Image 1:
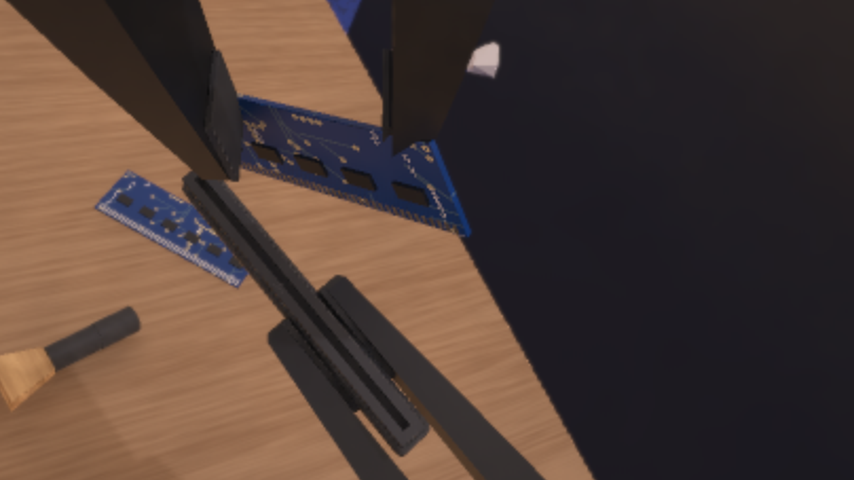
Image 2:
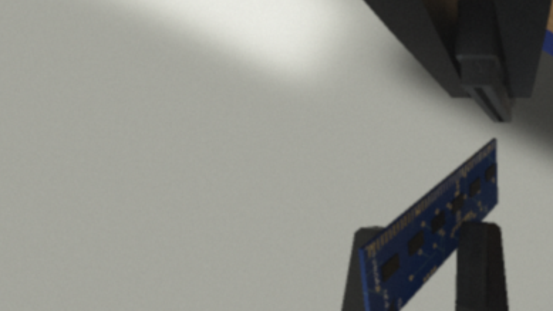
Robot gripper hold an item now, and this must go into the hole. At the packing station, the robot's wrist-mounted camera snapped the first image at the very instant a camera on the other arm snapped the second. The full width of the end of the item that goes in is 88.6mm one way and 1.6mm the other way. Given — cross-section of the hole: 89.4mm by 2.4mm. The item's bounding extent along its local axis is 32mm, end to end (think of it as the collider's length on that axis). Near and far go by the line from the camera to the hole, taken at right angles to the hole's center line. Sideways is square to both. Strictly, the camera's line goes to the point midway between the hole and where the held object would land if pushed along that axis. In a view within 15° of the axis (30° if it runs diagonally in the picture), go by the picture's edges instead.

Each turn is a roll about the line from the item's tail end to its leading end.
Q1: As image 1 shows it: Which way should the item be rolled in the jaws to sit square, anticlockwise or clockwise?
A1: anticlockwise
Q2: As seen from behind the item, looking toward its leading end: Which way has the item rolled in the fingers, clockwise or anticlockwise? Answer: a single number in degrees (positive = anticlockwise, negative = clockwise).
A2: -31.0
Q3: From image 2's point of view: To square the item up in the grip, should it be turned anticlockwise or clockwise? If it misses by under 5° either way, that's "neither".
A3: clockwise
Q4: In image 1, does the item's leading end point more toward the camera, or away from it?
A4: away
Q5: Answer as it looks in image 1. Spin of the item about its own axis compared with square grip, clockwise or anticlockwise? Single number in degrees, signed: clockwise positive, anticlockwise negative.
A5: 31.0
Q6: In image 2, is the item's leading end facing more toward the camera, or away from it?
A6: toward
